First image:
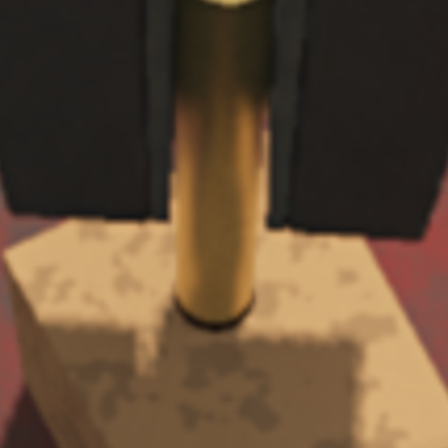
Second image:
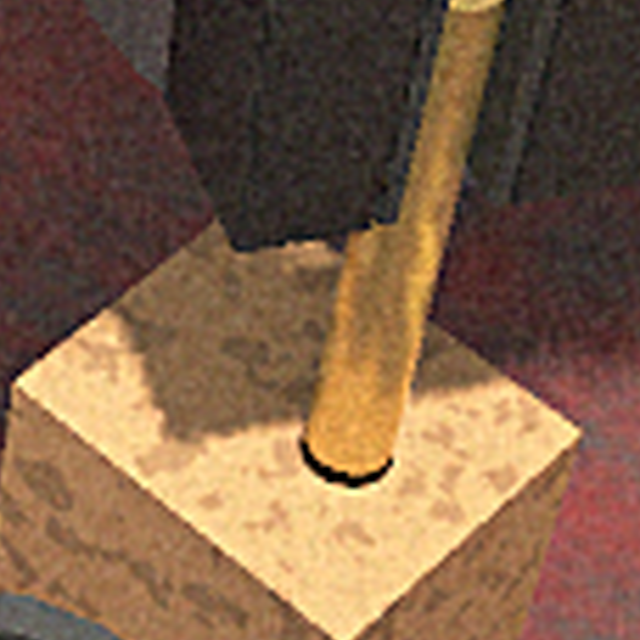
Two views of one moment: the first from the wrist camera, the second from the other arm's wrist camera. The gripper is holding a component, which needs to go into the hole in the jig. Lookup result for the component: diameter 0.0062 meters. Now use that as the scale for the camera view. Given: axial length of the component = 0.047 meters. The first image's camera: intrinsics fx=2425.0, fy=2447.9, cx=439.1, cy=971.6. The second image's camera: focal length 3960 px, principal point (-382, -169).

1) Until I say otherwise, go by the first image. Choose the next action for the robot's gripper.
It's lined up and straight, so push it straight in.

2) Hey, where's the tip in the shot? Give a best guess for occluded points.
(214, 283)

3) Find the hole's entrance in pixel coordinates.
(214, 293)

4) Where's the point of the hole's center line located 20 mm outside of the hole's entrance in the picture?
(218, 177)

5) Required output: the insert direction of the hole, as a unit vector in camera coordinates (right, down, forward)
[-0.11, 0.14, 0.98]

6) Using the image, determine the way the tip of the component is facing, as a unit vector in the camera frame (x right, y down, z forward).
[-0.11, 0.15, 0.98]

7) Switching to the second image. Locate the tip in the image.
(350, 437)

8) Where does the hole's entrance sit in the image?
(346, 449)

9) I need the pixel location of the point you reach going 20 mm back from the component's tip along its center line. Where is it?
(393, 254)

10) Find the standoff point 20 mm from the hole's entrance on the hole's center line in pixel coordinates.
(389, 267)

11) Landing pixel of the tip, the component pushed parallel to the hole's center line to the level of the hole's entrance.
(346, 450)

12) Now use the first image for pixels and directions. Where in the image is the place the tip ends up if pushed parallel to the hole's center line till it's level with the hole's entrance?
(214, 291)

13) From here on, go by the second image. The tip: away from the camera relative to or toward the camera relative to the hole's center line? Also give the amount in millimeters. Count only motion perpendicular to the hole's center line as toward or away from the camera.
0 mm
